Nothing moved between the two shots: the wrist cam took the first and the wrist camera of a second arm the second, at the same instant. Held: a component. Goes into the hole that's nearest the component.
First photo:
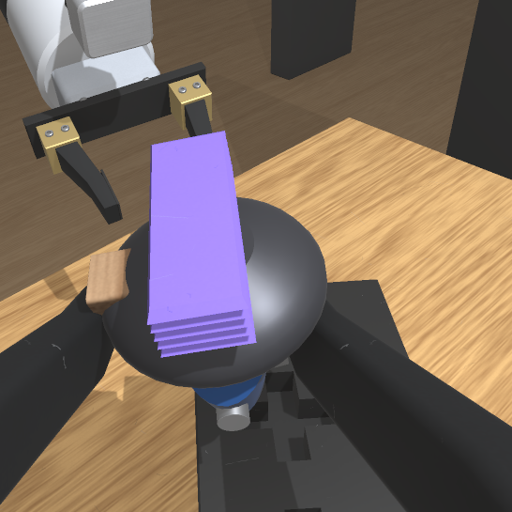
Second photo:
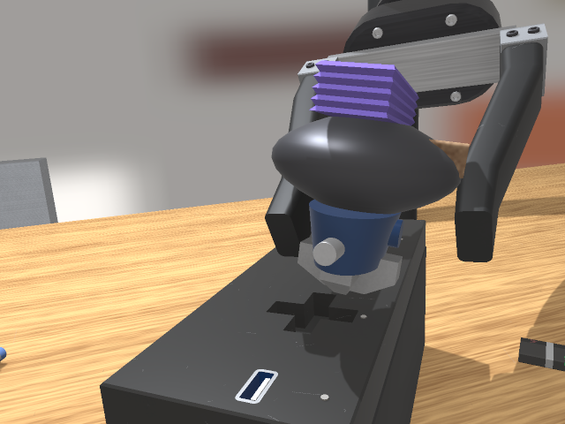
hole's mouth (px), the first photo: [286, 413]
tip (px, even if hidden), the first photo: [235, 369]
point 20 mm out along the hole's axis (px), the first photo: [288, 369]
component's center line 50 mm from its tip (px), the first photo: [203, 255]
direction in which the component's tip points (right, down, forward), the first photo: [0.20, 0.70, 0.69]
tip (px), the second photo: [345, 287]
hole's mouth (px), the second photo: [311, 311]
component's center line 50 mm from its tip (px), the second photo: [369, 130]
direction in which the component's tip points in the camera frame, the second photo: [-0.12, 0.98, 0.18]
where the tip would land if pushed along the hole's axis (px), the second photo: [346, 325]
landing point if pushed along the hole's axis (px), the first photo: [236, 397]
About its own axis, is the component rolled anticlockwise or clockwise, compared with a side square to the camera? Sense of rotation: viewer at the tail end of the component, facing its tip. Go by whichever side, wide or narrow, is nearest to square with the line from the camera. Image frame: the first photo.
clockwise
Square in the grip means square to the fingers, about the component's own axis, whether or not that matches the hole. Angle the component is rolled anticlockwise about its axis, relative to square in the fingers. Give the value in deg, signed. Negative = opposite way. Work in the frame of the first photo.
3
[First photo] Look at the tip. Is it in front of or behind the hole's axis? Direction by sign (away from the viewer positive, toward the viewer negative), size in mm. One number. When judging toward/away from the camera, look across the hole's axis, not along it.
5.0
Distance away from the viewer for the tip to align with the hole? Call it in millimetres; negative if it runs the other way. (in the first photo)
-5.0
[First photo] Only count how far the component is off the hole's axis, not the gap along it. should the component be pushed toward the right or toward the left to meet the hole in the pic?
toward the right
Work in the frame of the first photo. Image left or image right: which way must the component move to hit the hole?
Image right
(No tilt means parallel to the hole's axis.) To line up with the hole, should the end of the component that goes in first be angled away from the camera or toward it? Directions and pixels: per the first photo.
toward
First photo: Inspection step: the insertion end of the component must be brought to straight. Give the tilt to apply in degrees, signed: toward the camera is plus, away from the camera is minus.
8°
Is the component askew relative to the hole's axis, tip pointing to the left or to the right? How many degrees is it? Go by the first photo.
right, 7 degrees
